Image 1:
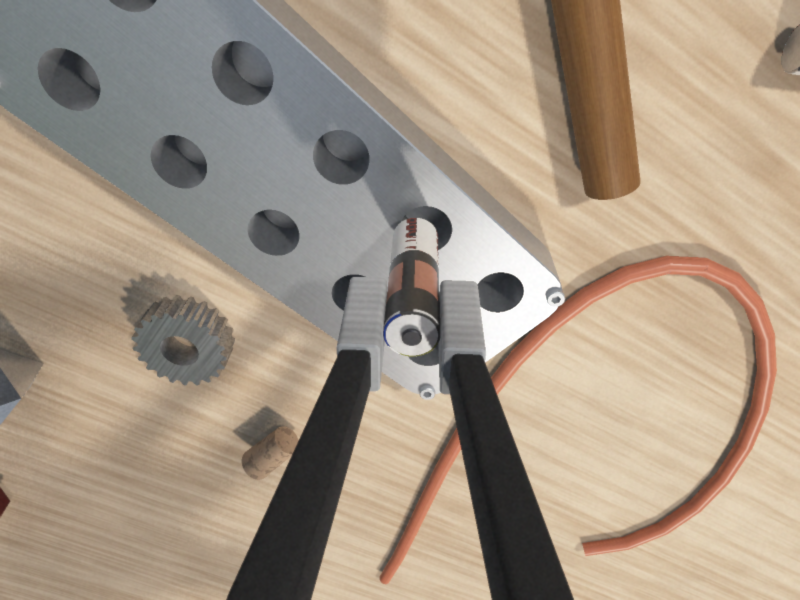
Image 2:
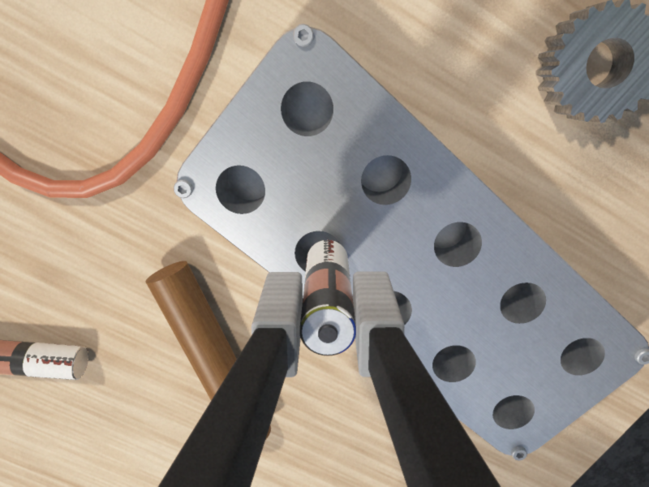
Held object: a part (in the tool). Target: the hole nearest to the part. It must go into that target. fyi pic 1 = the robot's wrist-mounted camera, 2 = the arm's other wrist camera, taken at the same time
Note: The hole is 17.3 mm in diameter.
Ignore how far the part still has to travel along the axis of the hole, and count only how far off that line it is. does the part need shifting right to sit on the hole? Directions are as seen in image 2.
no
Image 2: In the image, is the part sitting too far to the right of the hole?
Yes
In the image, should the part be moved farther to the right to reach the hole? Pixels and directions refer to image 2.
No
